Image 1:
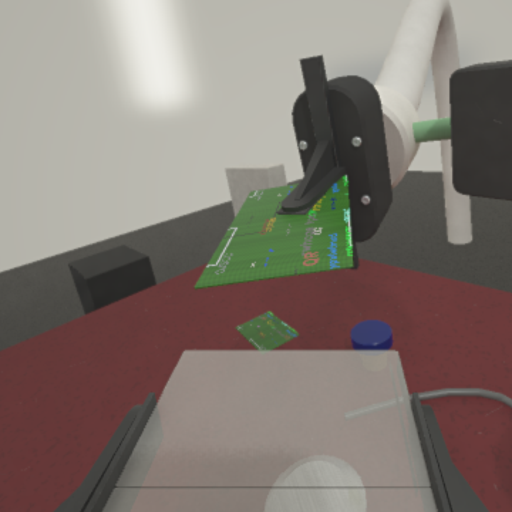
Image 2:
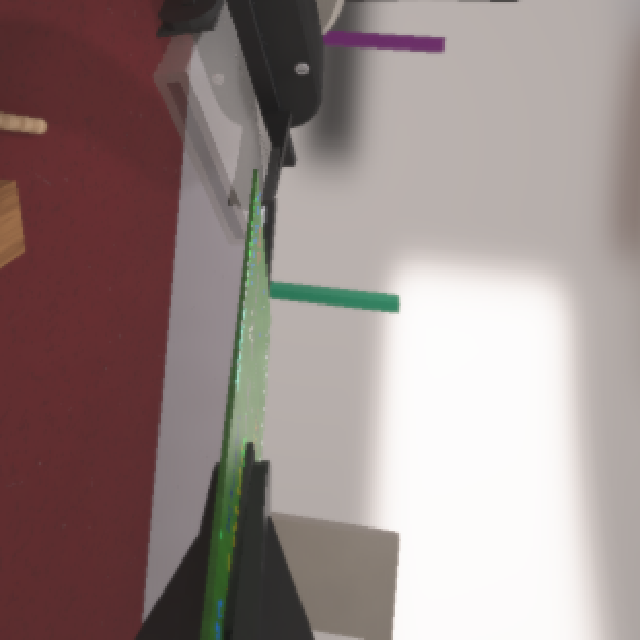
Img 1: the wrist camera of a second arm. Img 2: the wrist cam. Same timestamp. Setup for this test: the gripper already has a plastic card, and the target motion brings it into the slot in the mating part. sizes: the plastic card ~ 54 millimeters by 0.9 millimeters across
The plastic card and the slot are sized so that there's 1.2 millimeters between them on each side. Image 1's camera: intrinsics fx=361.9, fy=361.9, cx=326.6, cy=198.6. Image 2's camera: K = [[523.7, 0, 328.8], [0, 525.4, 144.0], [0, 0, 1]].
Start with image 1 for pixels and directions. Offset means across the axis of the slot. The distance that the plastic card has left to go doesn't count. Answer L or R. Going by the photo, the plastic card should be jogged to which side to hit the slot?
R

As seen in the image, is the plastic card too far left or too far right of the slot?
Too far left

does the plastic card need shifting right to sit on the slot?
yes

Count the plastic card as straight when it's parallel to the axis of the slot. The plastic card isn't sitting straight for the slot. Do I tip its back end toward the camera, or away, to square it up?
Away

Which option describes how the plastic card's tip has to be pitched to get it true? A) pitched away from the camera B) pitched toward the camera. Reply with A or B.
B

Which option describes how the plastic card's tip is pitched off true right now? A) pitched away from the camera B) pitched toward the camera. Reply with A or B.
A

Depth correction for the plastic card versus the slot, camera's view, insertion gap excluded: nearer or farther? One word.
farther

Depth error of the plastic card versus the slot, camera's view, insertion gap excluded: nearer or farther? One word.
nearer

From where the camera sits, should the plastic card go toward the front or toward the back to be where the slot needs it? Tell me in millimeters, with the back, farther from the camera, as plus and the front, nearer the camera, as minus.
+13 mm
